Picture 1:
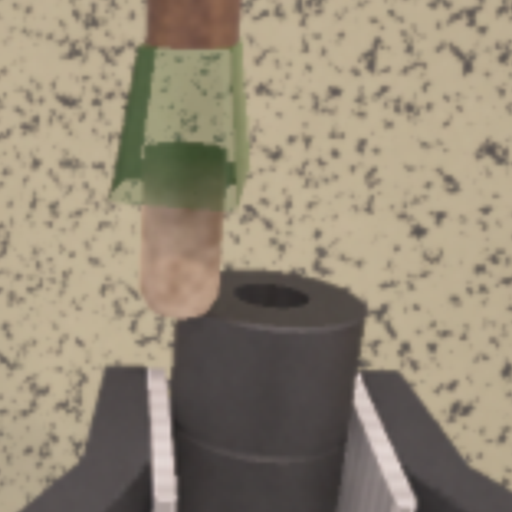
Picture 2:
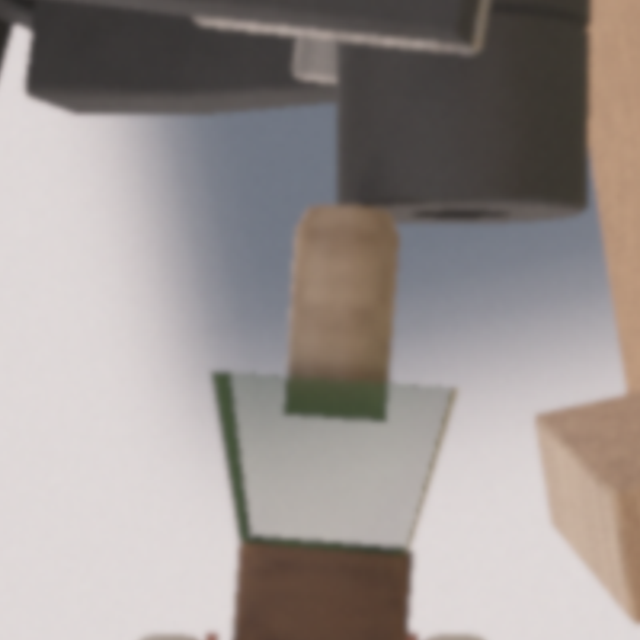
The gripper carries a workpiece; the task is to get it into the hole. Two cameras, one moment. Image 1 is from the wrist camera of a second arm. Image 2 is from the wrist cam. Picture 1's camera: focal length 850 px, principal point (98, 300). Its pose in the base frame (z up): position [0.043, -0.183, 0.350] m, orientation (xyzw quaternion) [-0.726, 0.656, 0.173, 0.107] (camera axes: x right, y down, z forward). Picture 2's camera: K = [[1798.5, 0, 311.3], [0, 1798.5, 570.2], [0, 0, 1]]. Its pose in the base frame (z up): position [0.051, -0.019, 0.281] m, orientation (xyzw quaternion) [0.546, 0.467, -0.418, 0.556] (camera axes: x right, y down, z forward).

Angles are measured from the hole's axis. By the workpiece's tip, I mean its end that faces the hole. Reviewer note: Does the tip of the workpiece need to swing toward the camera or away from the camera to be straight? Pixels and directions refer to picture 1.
The tip needs to swing 3.8° toward the camera.
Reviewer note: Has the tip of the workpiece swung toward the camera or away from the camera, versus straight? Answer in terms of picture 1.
The tip has swung 3.8° away from the camera.
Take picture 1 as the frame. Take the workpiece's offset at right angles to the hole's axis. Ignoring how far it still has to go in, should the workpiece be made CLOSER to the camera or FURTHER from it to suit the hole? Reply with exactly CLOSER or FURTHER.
FURTHER
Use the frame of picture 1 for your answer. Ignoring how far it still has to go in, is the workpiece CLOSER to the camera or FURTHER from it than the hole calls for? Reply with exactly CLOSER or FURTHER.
CLOSER
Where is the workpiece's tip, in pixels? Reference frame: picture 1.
(177, 305)
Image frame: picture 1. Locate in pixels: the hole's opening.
(270, 295)
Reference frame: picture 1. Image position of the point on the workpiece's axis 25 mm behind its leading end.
(191, 49)
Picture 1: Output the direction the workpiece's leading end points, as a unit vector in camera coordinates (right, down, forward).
[-0.01, 0.92, 0.38]
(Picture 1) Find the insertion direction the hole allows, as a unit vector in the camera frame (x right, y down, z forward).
[-0.04, 0.95, 0.32]
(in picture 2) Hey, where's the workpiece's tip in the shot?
(349, 210)
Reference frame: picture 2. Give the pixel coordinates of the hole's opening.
(461, 214)
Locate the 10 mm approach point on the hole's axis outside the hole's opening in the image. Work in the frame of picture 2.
(459, 339)
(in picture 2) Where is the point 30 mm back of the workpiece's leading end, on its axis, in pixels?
(322, 599)
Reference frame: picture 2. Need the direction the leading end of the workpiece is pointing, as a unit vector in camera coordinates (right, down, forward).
[0.07, -0.99, -0.10]
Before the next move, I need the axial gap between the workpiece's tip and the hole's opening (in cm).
0.04 cm
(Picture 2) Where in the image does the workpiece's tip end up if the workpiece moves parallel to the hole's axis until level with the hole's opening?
(349, 205)
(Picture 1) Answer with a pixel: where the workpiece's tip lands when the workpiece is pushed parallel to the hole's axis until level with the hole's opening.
(177, 309)
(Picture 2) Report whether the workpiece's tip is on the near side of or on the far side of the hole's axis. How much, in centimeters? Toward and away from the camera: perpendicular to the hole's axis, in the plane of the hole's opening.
near side, 0.83 cm
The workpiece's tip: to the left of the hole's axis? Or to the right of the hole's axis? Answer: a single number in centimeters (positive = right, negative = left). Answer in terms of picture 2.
-0.87
